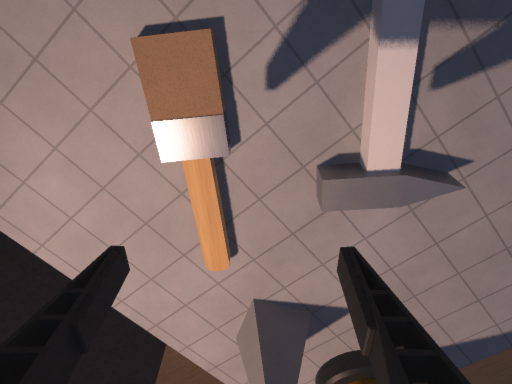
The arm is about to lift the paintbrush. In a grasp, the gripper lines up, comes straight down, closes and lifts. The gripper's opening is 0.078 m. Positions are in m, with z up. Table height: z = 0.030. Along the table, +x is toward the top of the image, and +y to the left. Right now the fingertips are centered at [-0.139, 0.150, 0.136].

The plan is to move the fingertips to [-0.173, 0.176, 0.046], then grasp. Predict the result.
The fingers miss it, and close on air.
